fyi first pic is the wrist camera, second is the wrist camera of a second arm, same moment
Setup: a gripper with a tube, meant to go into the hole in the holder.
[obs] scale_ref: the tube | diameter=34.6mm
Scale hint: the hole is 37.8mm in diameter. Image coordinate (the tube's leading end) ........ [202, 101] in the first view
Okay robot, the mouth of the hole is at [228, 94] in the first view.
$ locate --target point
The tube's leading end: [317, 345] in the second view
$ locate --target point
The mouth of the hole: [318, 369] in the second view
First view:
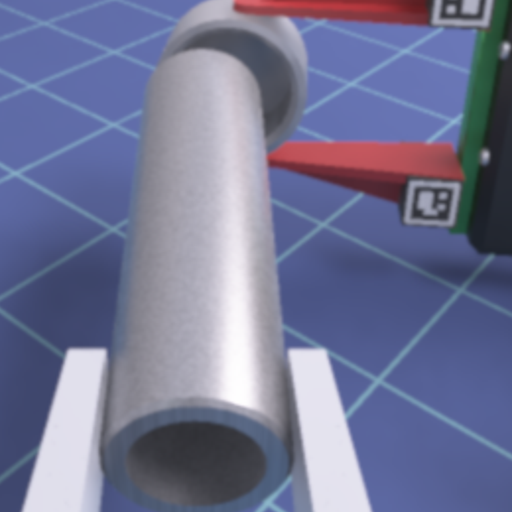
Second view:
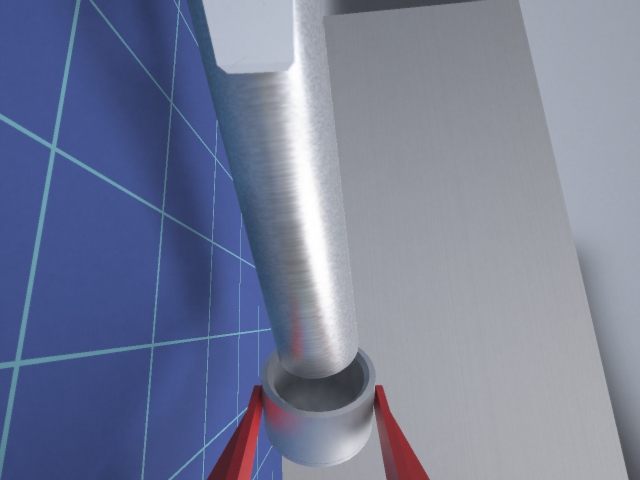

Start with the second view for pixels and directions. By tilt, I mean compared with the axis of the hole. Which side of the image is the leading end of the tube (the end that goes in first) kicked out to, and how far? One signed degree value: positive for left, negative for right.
-8°
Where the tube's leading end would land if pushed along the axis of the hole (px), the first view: [204, 93]
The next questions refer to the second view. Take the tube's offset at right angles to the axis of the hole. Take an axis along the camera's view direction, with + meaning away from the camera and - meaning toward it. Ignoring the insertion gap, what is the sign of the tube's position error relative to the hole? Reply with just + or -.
+
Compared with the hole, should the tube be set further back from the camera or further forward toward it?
Further forward
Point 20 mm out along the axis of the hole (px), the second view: [318, 328]
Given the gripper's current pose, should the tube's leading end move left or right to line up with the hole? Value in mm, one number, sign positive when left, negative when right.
-0.2
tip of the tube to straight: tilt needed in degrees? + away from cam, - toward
-6°
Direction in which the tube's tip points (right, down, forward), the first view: [0.01, -0.59, 0.81]
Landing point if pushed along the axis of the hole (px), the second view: [317, 357]
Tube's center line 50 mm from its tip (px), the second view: [298, 241]
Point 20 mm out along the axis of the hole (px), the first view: [222, 121]
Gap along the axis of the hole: 6.4 mm
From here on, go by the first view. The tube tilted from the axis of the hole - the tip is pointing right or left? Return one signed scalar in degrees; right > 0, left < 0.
-8
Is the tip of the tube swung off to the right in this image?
No.
